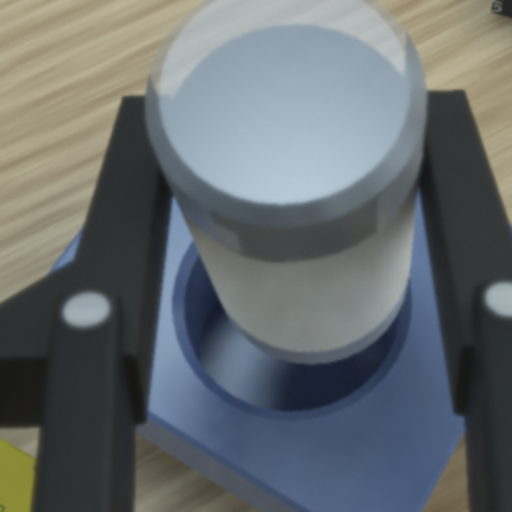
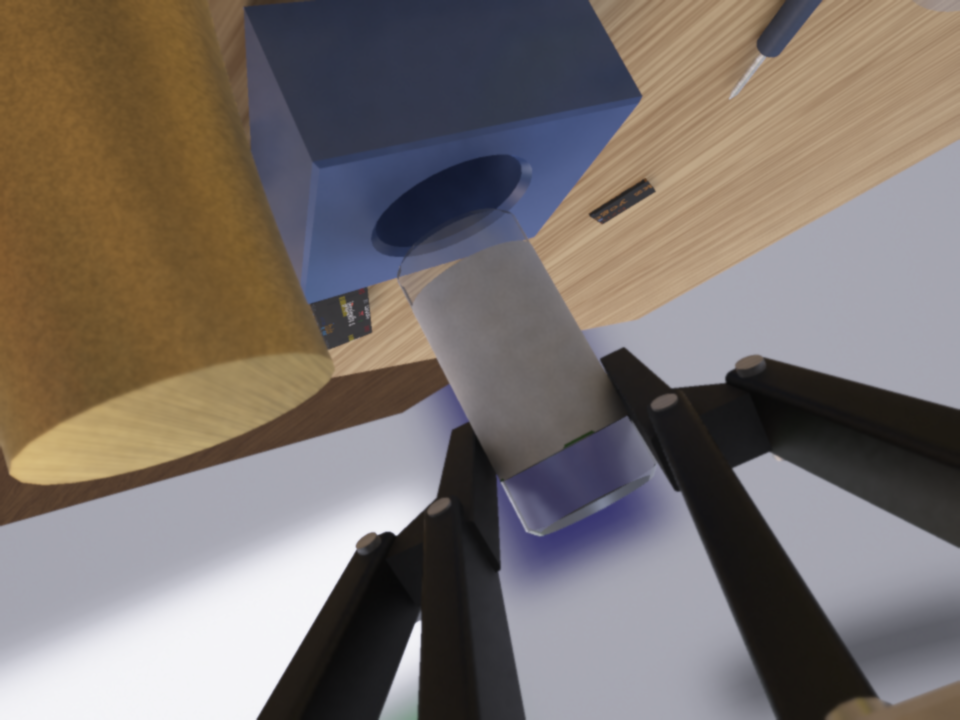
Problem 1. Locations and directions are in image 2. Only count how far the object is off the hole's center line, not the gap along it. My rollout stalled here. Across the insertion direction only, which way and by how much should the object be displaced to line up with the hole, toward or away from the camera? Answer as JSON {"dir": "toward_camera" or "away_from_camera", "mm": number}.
{"dir": "toward_camera", "mm": 2.8}
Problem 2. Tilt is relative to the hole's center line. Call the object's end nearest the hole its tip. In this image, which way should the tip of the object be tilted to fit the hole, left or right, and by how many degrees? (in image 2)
Right, 3 degrees
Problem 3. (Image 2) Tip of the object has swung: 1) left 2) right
1
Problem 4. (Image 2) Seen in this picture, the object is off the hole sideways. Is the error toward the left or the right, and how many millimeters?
Toward the left, 3.5 mm
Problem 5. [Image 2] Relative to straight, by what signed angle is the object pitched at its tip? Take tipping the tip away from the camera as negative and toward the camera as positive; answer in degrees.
-2°
